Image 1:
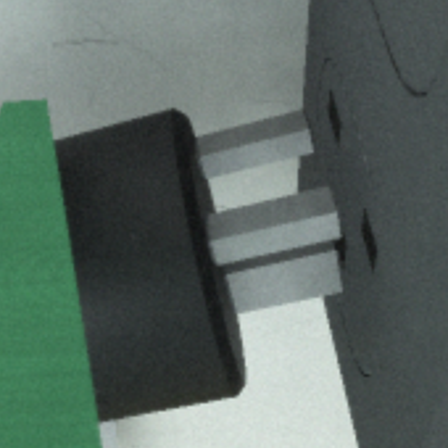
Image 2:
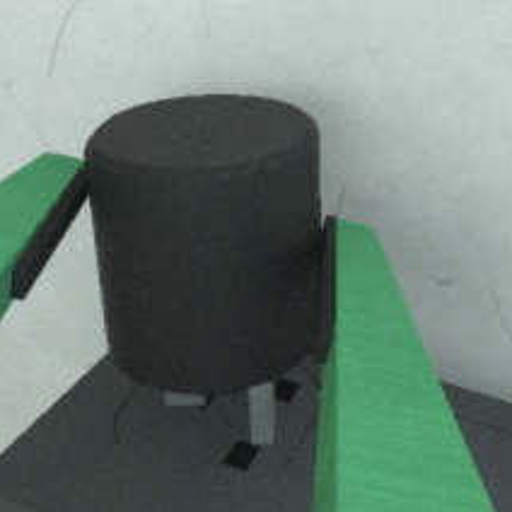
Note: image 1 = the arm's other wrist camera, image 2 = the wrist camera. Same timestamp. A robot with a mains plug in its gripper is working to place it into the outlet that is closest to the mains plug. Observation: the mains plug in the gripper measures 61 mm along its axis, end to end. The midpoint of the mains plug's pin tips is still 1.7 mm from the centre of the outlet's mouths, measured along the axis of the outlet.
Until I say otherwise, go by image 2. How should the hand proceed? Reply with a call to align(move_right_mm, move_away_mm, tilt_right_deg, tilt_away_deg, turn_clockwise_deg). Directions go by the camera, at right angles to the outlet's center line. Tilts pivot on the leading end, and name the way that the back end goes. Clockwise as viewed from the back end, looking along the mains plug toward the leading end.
align(0.2, 0.3, 8, -3, 19)
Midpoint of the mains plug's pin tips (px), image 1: (333, 222)
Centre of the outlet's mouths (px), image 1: (344, 218)
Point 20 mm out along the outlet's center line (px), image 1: (206, 238)
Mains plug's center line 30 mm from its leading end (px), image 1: (132, 268)
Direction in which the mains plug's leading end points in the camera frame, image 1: [0.95, -0.21, -0.24]
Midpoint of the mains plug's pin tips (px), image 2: (223, 400)
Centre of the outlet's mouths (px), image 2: (223, 406)
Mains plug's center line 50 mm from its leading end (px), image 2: (208, 180)
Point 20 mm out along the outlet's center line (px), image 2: (231, 327)
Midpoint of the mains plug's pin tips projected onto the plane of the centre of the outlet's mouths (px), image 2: (222, 407)
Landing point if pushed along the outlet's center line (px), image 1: (345, 220)
